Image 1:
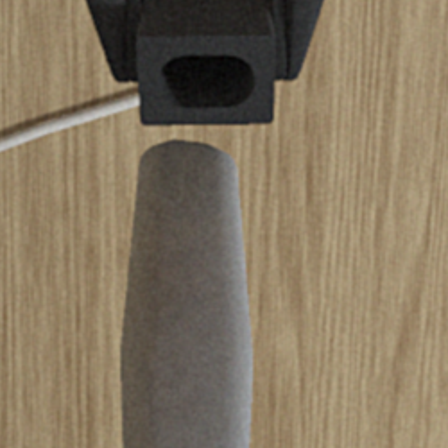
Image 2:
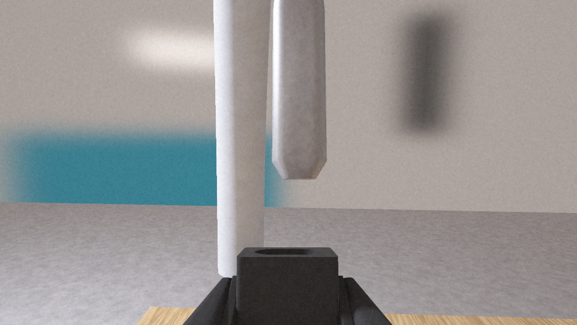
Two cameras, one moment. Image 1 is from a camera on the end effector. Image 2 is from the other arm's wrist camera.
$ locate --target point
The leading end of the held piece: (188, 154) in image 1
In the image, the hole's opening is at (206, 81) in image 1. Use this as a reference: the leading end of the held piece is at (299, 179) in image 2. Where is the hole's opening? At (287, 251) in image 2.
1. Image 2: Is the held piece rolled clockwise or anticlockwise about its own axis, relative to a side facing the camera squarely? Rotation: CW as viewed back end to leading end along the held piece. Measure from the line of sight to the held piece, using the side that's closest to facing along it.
Clockwise
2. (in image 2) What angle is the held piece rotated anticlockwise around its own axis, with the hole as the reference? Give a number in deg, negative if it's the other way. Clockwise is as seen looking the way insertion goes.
-9
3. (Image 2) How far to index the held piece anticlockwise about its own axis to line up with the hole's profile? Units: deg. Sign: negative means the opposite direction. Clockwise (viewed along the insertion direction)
9
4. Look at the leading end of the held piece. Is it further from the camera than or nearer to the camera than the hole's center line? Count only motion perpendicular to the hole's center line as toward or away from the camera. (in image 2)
Further
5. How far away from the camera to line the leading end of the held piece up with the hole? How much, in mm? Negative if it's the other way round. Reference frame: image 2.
-3.5
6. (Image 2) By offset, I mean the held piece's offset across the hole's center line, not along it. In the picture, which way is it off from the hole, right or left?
right
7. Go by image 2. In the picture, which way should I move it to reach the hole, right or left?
left
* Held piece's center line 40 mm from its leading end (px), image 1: (186, 354)
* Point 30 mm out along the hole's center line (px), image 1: (210, 186)
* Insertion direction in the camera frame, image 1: [-0.02, -0.45, 0.89]
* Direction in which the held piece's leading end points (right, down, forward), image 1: [-0.02, -0.45, 0.89]
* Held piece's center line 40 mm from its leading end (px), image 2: (298, 14)
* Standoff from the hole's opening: 15.7 mm
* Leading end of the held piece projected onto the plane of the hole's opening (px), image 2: (299, 249)
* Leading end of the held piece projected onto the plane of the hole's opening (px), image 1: (188, 103)
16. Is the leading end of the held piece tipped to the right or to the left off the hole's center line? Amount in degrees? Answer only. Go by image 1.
0 degrees
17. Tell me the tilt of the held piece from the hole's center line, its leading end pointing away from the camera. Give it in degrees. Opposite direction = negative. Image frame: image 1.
0
